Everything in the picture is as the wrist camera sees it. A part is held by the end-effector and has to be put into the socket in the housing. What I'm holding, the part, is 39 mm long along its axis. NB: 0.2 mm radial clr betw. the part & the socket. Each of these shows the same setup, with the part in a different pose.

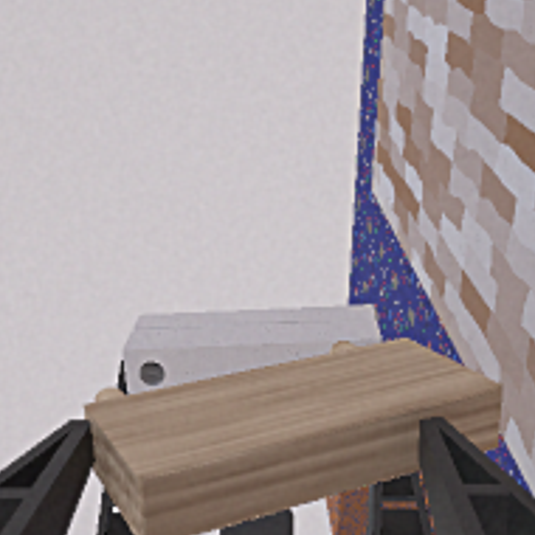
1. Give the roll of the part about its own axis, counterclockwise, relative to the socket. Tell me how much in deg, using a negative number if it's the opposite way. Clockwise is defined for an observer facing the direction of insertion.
-2
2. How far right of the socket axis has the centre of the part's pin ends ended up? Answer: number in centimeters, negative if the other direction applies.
-0.41

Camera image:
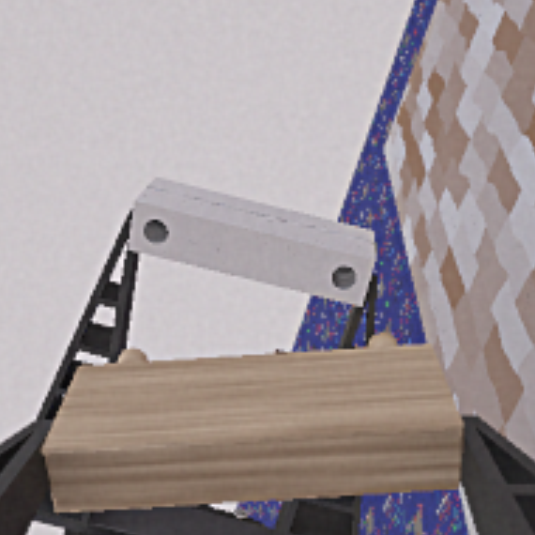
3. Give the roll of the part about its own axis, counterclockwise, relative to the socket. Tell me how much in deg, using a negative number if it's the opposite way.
+16
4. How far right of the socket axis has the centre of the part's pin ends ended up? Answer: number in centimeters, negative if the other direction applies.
+0.71

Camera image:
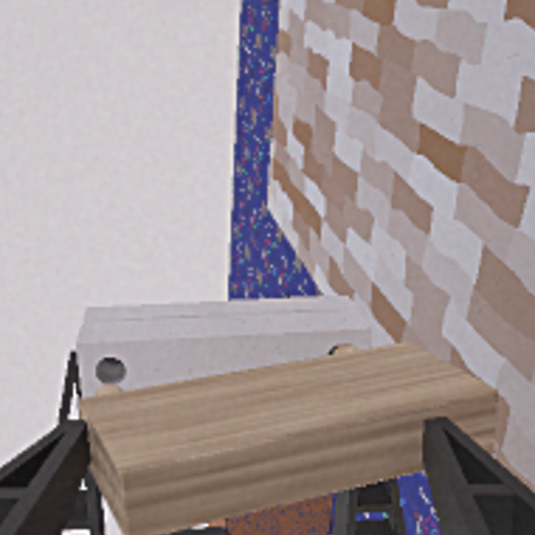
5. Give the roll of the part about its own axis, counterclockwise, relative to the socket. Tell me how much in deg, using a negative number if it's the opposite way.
0

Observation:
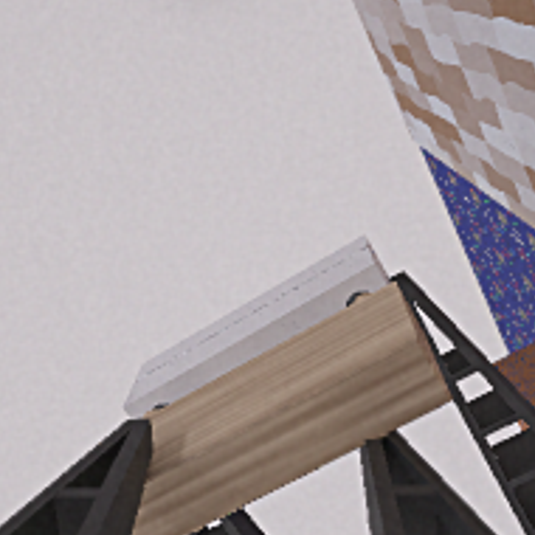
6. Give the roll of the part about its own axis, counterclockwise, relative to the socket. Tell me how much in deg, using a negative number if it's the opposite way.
-1

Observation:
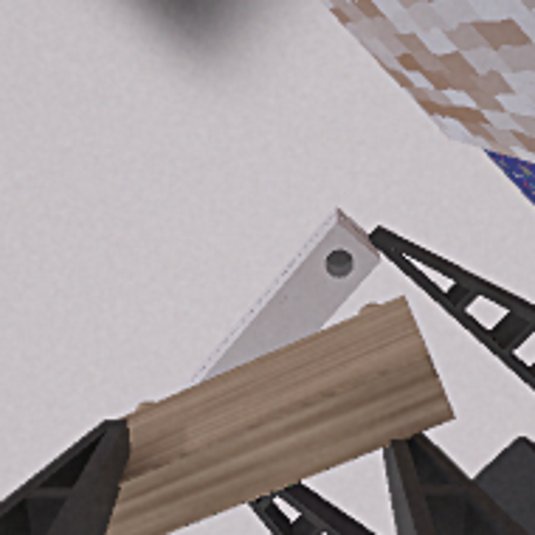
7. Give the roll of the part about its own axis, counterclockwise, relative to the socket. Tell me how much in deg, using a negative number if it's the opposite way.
-25
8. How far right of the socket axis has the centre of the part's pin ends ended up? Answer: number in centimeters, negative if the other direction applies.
-0.10

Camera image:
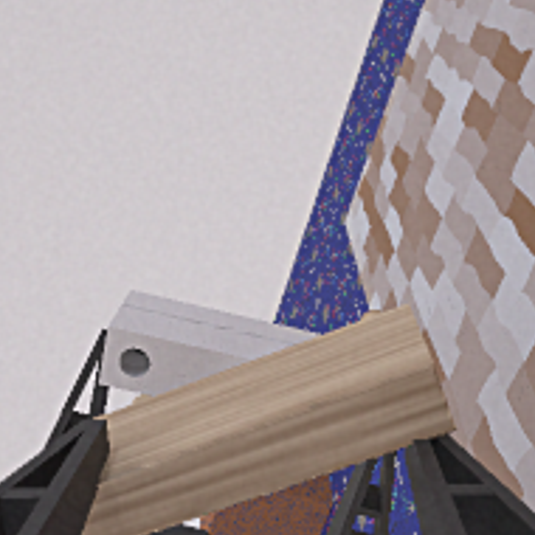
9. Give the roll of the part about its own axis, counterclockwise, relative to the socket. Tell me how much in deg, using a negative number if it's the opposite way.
+35
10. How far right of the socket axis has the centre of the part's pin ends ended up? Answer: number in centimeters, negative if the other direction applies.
+0.06

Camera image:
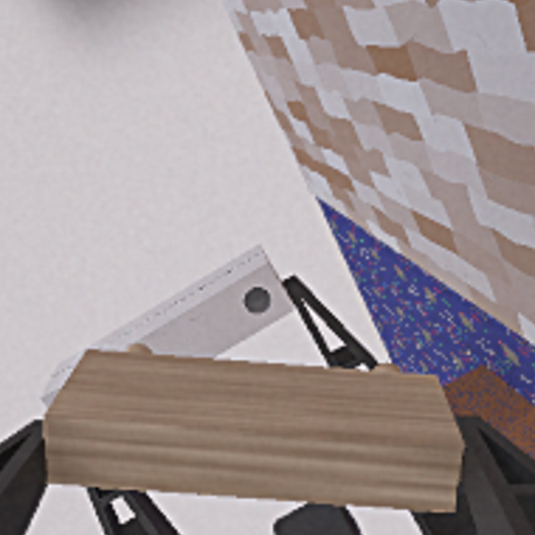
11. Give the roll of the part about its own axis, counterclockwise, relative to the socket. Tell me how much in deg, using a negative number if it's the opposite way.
-34
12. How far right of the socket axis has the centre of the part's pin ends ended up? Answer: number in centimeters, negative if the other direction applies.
+1.88
